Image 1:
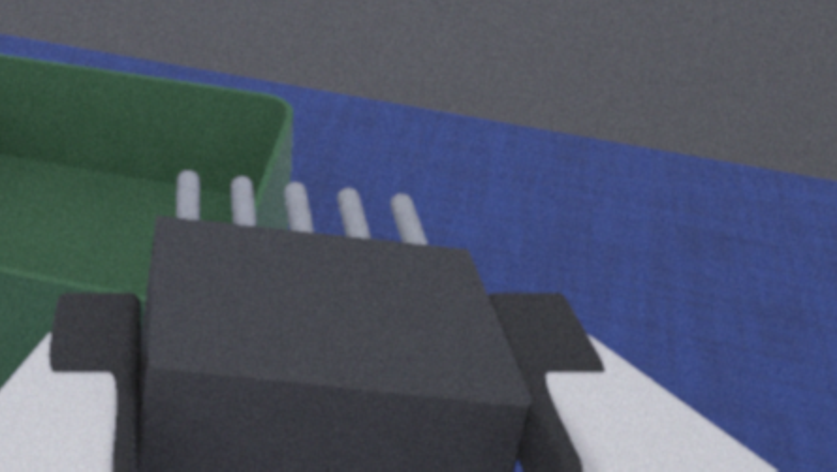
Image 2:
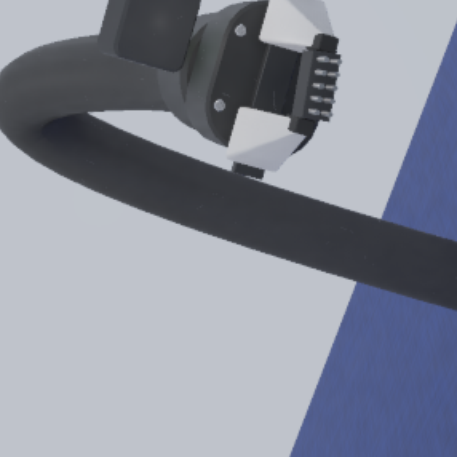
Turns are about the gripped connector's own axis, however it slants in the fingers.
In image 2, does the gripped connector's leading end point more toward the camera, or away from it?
Toward

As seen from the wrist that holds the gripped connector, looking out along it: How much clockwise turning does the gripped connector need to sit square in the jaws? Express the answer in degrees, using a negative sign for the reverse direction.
-7
